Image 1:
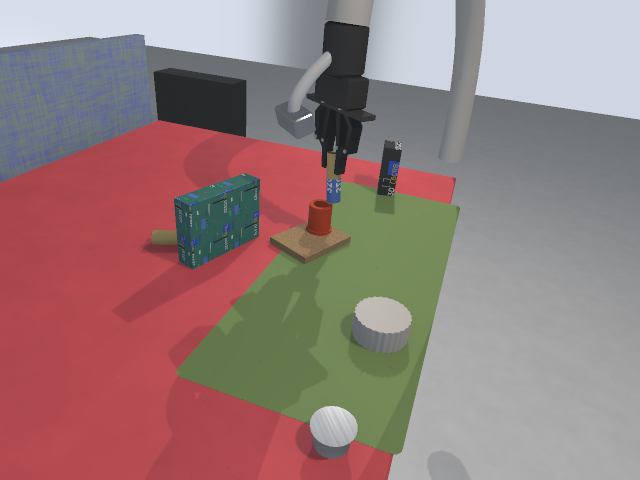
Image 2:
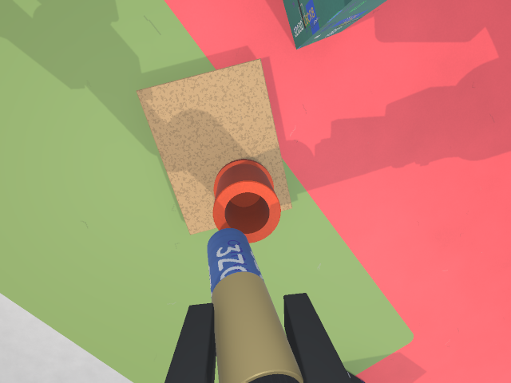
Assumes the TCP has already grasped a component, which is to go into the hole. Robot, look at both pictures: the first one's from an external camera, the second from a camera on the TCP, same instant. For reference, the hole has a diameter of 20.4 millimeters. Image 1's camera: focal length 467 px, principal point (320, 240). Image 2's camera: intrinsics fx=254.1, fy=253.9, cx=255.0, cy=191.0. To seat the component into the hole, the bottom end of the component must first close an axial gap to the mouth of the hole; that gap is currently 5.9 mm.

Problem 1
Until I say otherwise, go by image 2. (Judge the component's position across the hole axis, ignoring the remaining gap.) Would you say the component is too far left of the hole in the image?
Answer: Yes
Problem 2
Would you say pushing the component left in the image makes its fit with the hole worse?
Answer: Yes
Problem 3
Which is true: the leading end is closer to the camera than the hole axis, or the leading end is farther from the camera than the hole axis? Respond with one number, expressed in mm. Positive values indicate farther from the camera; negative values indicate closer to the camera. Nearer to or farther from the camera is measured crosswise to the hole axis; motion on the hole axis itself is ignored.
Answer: 12.8
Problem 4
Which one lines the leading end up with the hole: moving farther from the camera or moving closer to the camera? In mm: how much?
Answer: 12.8 mm closer
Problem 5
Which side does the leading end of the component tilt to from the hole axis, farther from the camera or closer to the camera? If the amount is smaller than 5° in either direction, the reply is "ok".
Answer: ok
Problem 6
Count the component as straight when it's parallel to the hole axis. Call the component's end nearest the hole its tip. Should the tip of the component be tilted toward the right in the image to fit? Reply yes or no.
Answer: yes
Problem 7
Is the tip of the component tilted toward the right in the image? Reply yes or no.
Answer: no
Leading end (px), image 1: (333, 201)
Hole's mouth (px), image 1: (321, 204)
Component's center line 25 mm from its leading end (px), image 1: (333, 182)
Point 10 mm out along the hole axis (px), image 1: (321, 197)
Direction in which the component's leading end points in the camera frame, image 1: [0.00, 0.92, 0.40]
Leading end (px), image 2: (227, 246)
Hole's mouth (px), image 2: (247, 213)
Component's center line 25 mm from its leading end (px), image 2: (236, 282)
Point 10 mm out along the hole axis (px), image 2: (248, 223)
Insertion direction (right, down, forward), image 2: [-0.08, -0.32, 0.94]
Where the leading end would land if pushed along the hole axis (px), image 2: (228, 239)
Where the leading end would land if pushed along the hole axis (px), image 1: (332, 205)
